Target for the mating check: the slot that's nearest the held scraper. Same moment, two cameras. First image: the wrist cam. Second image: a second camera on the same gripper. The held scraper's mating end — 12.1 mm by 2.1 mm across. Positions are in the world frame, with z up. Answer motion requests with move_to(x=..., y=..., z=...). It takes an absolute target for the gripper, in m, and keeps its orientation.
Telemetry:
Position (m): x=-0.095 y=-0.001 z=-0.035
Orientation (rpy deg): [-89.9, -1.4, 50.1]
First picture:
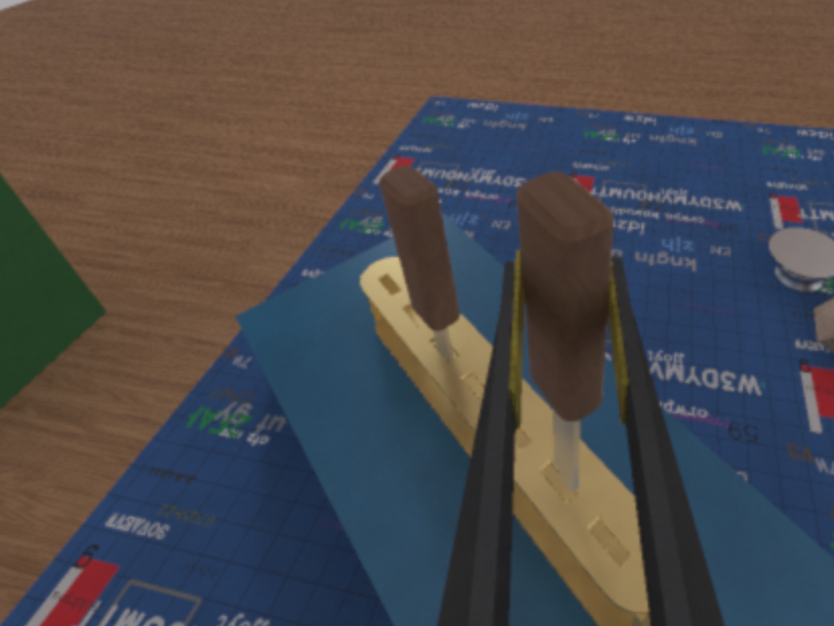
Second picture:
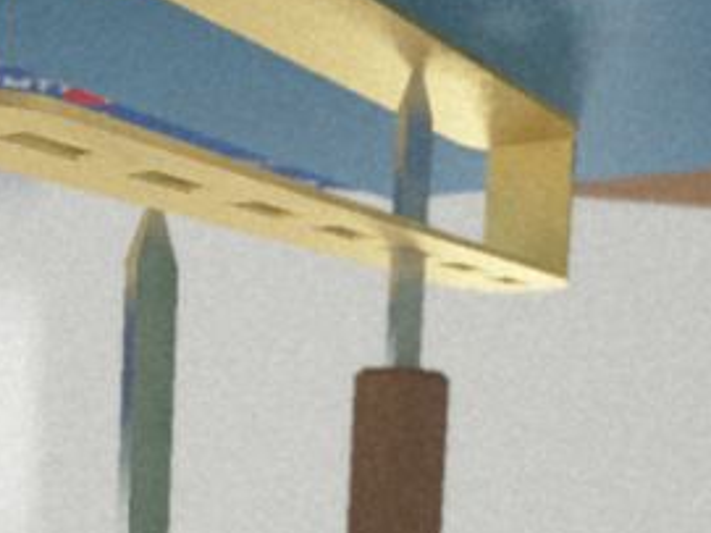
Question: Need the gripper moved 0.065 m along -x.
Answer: move_to(x=-0.160, y=-0.001, z=-0.035)

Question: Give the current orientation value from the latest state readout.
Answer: [-89.9, -1.4, 50.1]

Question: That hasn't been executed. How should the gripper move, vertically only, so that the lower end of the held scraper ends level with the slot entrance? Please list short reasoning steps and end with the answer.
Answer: Now at x=-0.095 y=-0.001 z=-0.035
Move by x=0.000 y=0.000 z=-0.005
x: -0.095 + 0.000 = -0.095
y: -0.001 + 0.000 = -0.001
z: -0.035 - 0.005 = -0.040
Answer: move_to(x=-0.095, y=-0.001, z=-0.040)
